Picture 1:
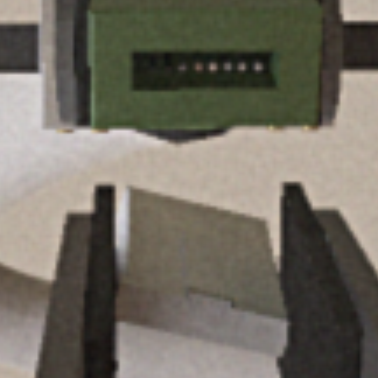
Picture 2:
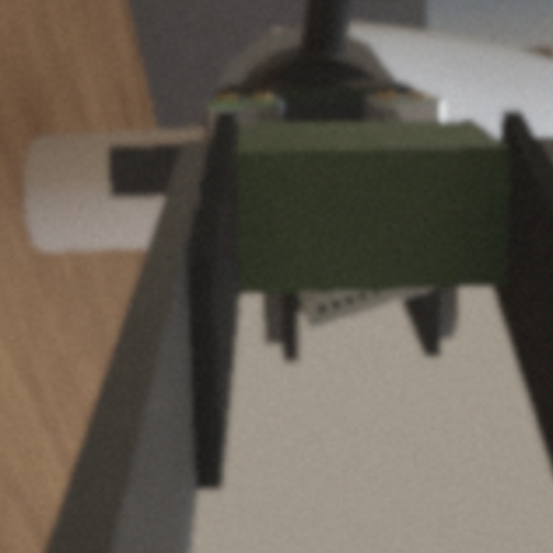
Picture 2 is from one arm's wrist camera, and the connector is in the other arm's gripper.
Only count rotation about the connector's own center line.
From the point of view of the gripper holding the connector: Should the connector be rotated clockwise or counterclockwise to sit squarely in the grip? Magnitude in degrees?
16° counterclockwise
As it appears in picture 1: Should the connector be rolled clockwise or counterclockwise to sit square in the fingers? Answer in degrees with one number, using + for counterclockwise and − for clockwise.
16
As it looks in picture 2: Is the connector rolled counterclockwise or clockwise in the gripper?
counterclockwise
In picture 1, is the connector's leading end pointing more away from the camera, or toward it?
away
